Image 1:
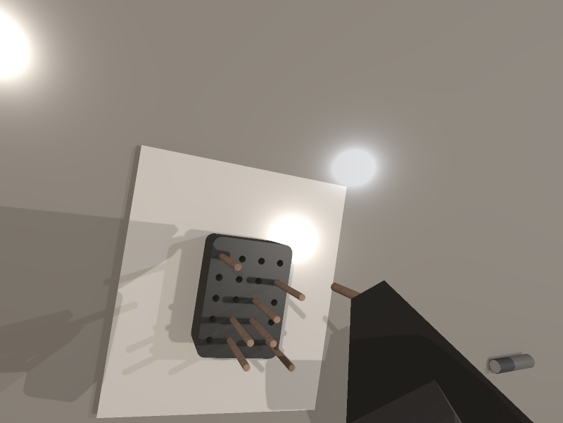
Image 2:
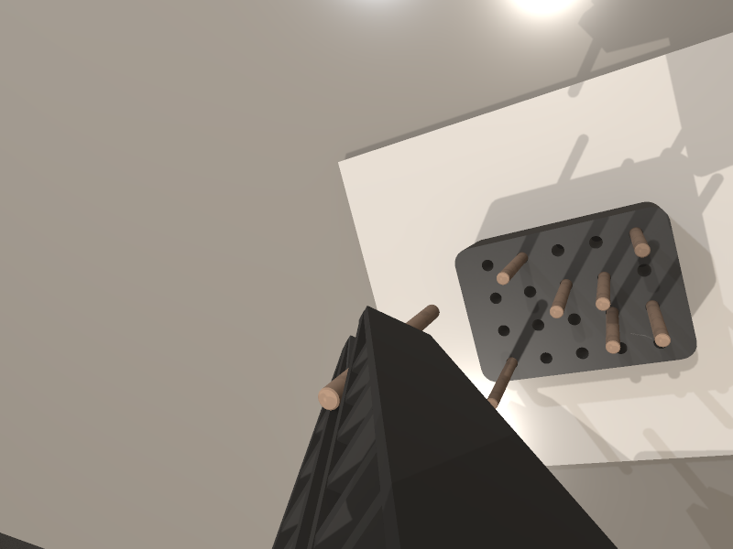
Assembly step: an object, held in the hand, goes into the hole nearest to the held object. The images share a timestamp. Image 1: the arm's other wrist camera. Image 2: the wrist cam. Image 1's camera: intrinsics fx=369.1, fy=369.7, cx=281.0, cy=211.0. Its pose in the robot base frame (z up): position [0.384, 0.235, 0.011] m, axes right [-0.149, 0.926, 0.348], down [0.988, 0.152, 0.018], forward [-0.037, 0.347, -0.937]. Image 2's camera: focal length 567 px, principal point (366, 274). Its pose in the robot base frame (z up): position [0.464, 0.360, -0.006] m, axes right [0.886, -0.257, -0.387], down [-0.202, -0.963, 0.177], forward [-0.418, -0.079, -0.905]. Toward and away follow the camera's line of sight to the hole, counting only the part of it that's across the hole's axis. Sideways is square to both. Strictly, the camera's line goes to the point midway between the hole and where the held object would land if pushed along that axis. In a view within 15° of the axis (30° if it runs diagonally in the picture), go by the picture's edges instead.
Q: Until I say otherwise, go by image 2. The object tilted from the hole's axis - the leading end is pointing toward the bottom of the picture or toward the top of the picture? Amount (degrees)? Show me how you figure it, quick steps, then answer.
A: Leading end at (432, 311)
50 mm back along its center line: (364, 368)
If it were straight, that would be at (363, 369)
The difference has a component of 0.4 px toward the top of the picture
At about 4.64 px/mm, that's 0.4 / 4.64 = 0.1 mm
Its rear end leans asin(0.1 / 50) = 0° that way
Answer: 0°
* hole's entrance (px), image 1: (280, 263)
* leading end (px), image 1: (334, 286)
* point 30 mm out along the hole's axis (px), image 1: (296, 270)
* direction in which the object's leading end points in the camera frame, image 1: [-0.35, -0.02, 0.94]
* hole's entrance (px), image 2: (487, 265)
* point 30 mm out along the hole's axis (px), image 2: (471, 278)
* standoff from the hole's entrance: 80.8 mm
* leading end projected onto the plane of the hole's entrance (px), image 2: (487, 265)
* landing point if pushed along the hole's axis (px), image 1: (280, 263)
